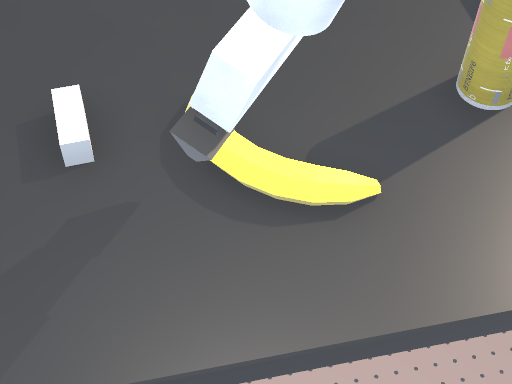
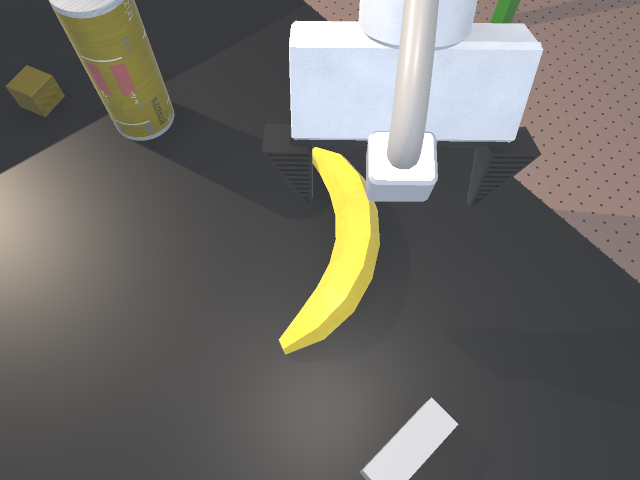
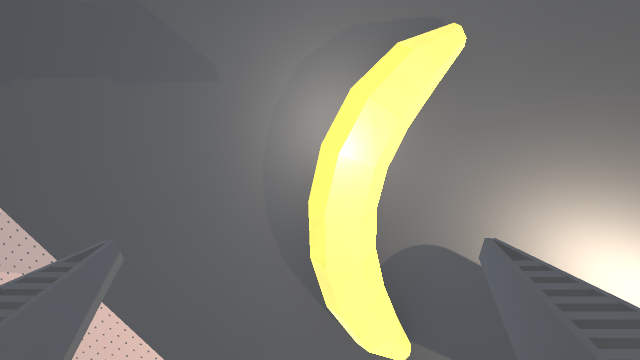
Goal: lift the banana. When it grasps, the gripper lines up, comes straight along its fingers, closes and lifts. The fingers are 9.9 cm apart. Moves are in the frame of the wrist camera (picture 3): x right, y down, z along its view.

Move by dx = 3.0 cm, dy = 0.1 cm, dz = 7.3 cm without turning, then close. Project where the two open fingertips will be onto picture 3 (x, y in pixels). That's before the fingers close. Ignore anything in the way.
[268, 219] and [466, 218]

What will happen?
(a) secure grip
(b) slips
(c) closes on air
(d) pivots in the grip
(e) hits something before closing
a
